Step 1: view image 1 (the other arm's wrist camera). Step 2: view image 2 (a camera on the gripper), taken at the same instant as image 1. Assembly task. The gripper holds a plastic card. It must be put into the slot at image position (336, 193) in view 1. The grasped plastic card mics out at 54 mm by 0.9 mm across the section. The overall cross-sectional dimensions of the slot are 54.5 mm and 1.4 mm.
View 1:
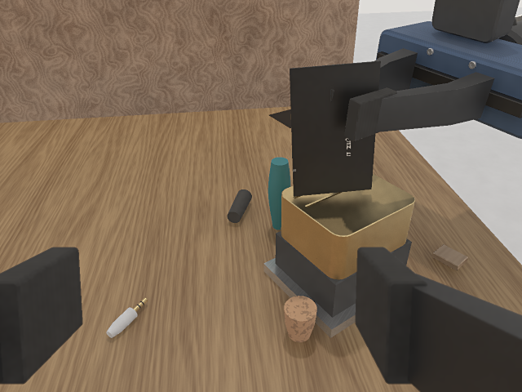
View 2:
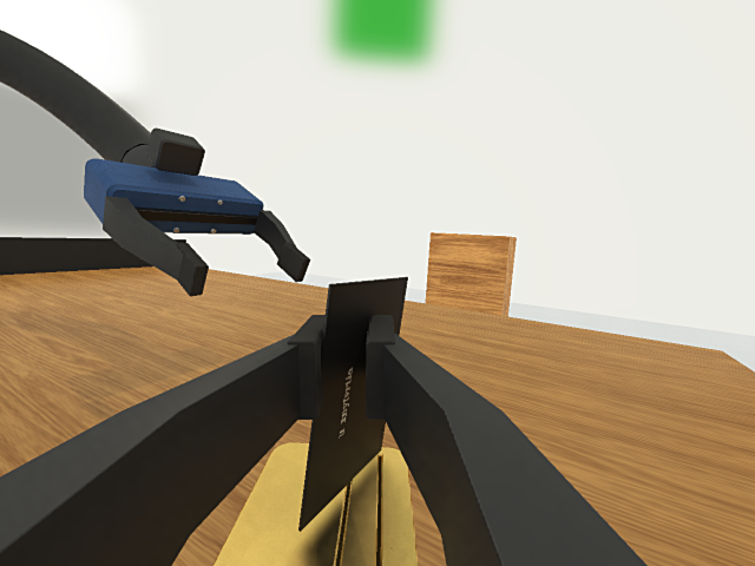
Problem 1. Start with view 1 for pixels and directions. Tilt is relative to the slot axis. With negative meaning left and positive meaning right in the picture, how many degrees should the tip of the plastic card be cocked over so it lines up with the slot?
-4°
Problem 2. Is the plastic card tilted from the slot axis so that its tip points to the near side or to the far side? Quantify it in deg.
4° to the near side
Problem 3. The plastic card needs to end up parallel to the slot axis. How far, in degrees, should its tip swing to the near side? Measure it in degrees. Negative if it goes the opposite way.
-4
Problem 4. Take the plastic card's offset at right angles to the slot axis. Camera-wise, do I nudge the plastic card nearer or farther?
farther
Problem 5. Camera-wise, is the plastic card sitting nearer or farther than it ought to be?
nearer
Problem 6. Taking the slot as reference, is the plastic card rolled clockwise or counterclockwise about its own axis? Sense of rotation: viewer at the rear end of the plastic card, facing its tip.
Clockwise
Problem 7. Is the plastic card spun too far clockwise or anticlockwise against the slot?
clockwise
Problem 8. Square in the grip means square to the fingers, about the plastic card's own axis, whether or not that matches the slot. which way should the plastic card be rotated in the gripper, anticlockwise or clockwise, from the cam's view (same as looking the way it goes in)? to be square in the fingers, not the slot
anticlockwise
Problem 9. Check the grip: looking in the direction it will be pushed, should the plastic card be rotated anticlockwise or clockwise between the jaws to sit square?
It should be rotated anticlockwise between the jaws.
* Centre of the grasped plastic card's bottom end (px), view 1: (332, 192)
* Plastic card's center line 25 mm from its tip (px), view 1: (333, 159)
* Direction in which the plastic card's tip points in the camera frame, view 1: [0.07, 0.87, 0.49]
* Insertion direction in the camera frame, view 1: [0.02, 0.83, 0.55]
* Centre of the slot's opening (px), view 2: (346, 499)
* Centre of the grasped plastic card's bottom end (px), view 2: (347, 483)
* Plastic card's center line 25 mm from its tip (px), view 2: (355, 428)
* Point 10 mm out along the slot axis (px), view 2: (347, 476)
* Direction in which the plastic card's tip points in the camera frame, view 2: [-0.14, 0.98, 0.13]
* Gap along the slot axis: 2.5 mm
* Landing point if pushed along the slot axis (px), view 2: (346, 489)
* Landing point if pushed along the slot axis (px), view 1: (332, 195)
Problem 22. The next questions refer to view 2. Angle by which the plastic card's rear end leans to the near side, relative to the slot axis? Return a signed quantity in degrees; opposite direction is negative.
0
